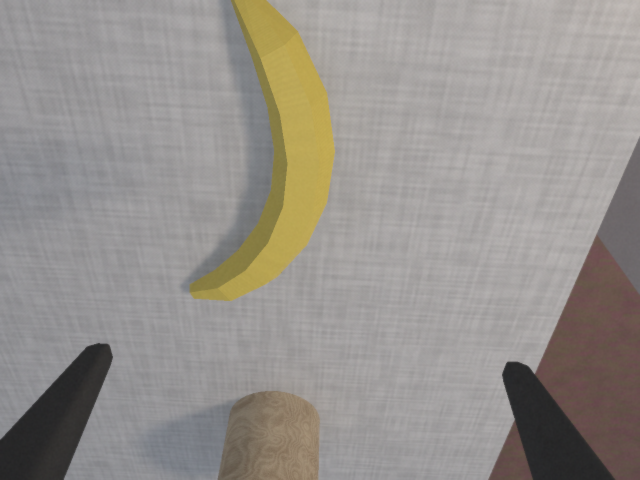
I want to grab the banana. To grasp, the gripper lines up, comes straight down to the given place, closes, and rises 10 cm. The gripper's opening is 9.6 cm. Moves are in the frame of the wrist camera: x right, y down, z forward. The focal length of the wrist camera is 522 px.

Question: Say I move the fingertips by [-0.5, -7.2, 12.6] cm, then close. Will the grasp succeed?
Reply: Yes.

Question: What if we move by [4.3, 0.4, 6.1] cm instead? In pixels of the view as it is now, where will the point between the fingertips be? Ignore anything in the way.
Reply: [431, 332]

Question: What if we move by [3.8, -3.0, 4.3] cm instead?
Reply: [427, 239]

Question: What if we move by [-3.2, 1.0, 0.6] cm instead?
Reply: [184, 391]

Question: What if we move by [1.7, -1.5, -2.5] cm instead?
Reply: [390, 311]

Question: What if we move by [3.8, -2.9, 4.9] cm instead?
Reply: [425, 239]

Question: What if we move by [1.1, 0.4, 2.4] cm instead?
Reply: [348, 356]

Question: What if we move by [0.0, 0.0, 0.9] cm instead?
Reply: [309, 351]

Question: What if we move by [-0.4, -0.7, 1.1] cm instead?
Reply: [293, 325]
